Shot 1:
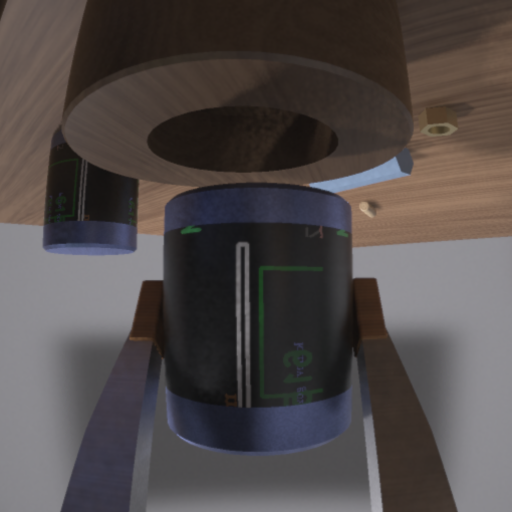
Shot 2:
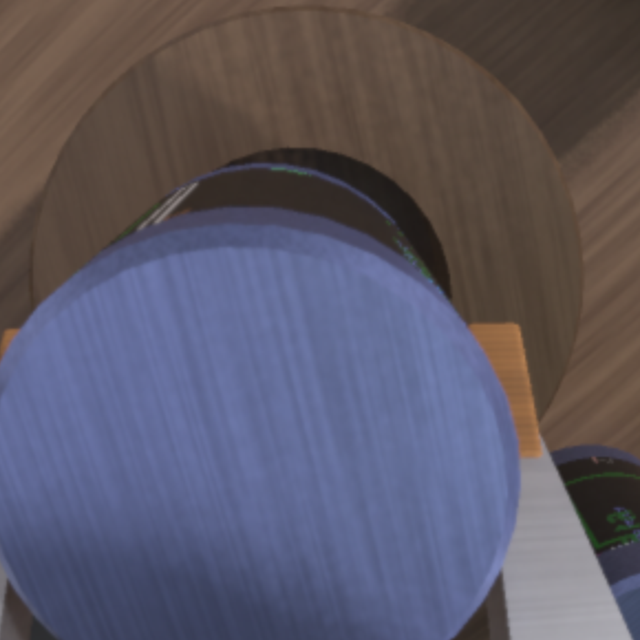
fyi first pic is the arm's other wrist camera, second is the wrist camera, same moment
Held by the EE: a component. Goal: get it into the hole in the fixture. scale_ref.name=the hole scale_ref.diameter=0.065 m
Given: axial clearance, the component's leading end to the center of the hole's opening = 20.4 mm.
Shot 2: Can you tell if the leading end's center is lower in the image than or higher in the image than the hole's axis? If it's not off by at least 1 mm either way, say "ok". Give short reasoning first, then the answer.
Leading end at [266, 328], hole at [296, 304]
Gap along the axis ≈ 20.4 mm
Pushed straight in, it lands at [270, 302]
Its miss has a component of 2.5 px up in the image
Scale that way ≈ 4.69 px/mm
Offset = 2.5 / 4.69 = 0.5 mm
=> ok
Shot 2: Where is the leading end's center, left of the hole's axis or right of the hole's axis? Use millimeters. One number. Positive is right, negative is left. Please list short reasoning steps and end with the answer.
Leading end at [266, 328], hole at [296, 304]
Gap along the axis ≈ 20.4 mm
Pushed straight in, it lands at [270, 302]
Its miss has a component of 25.6 px left
Scale that way ≈ 4.83 px/mm
Offset = 25.6 / 4.83 = 5.3 mm
=> -5.3
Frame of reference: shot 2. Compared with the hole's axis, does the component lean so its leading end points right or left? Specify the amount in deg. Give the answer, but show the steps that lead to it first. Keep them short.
Leading end at [266, 328]
50 mm back along its center line: [253, 430]
If it were straight, that would be at [249, 429]
The difference has a component of 3.6 px right
At about 7.59 px/mm, that's 3.6 / 7.59 = 0.5 mm
Its back end leans asin(0.5 / 50) = 1° that way, so its leading end points left
=> left, 1 degree
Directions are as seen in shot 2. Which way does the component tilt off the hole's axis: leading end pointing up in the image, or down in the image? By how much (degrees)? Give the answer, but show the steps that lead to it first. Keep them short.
Leading end at [266, 328]
50 mm back along its center line: [253, 430]
If it were straight, that would be at [249, 429]
The difference has a component of 1.3 px down in the image
At about 7.05 px/mm, that's 1.3 / 7.05 = 0.2 mm
Its back end leans asin(0.2 / 50) = 0° that way
=> 0 degrees
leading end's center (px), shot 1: [258, 204]
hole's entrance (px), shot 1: [242, 146]
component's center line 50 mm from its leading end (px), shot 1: [258, 356]
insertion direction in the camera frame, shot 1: [-0.01, -1.00, 0.04]
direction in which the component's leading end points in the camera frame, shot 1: [0.00, -1.00, 0.04]
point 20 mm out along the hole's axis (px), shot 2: [294, 330]
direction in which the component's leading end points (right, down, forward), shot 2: [-0.04, -0.25, 0.97]
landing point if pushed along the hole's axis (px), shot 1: [258, 146]
